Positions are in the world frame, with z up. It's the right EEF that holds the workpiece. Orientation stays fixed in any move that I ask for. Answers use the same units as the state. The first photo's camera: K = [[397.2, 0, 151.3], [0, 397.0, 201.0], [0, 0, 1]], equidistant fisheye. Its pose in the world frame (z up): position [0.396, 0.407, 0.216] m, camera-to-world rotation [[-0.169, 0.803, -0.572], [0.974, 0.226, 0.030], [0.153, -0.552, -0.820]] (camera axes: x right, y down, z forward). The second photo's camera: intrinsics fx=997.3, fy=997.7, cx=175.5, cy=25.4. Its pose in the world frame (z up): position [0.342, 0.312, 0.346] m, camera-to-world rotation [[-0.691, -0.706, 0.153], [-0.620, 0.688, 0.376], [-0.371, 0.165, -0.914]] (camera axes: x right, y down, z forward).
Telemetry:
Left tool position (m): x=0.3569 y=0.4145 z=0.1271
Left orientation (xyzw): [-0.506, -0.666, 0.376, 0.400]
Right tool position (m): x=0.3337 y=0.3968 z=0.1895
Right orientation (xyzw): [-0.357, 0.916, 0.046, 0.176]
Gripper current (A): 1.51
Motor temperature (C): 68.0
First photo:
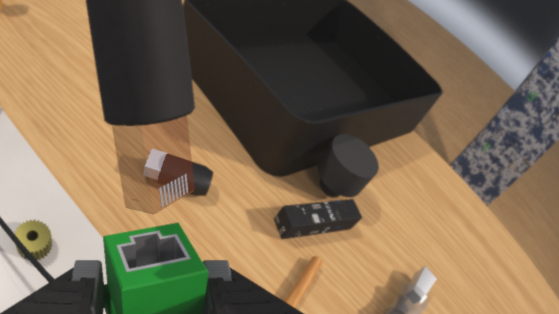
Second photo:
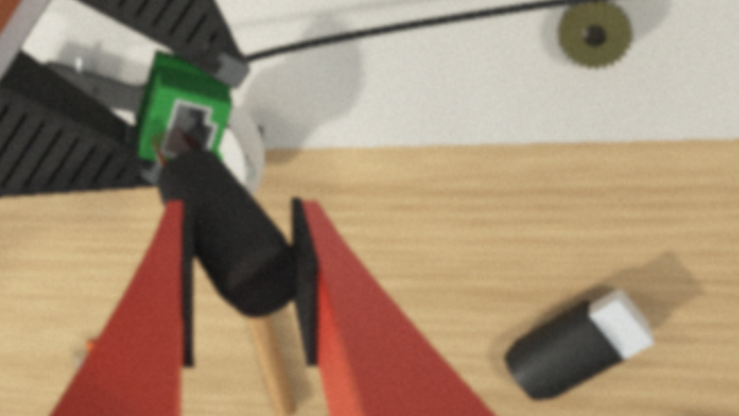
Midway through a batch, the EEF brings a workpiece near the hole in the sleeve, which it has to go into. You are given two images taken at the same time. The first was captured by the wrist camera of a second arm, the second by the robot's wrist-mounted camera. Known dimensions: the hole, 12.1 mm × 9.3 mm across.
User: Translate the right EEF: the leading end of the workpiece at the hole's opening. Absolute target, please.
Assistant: x=0.3362 y=0.3982 z=0.1739

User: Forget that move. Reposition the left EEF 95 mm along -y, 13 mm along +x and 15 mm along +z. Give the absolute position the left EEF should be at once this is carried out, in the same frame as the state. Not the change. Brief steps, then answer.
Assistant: Now at x=0.3569 y=0.4145 z=0.1271
Move by x=0.0130 y=-0.0950 z=0.0150
x: 0.3569 + 0.0130 = 0.3699
y: 0.4145 - 0.0950 = 0.3195
z: 0.1271 + 0.0150 = 0.1421
=> x=0.3699 y=0.3195 z=0.1421
